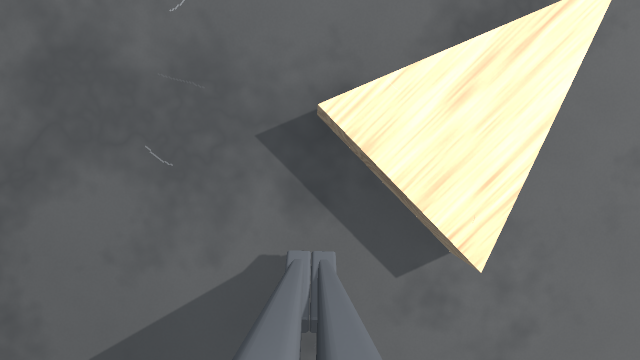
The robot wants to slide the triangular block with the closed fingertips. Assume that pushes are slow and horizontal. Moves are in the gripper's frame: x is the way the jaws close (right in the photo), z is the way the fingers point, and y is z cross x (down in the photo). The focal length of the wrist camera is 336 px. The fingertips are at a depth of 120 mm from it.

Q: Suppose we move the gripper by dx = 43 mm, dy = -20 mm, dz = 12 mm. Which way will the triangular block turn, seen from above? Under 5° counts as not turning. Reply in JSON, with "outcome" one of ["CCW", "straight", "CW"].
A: {"outcome": "CCW"}
